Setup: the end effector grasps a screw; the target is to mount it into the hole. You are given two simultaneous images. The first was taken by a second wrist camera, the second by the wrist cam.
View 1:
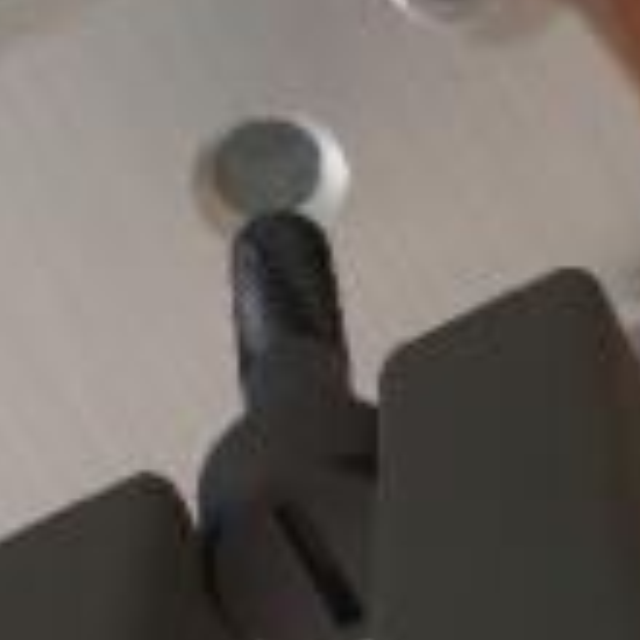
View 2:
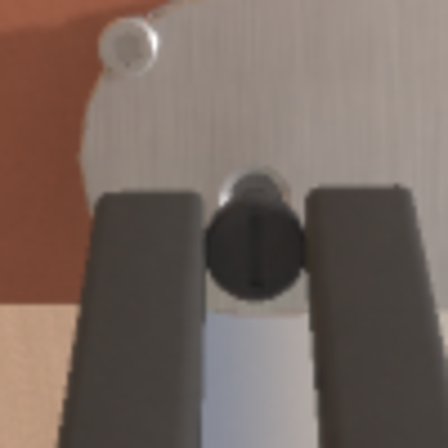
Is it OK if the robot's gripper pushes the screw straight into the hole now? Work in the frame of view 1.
Yes. It's lined up and straight, so slide it straight in.
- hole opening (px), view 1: (268, 180)
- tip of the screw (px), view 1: (280, 253)
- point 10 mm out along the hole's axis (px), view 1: (281, 295)
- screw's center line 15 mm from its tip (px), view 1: (305, 452)
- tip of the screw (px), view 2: (254, 212)
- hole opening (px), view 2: (255, 200)
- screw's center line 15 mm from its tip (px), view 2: (255, 238)
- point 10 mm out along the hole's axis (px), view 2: (256, 216)
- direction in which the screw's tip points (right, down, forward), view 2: [-0.01, -0.05, 1.00]
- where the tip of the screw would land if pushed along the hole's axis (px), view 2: (253, 202)
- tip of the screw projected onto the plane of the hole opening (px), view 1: (271, 175)
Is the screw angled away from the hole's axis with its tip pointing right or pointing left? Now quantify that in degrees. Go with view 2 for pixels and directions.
0 degrees
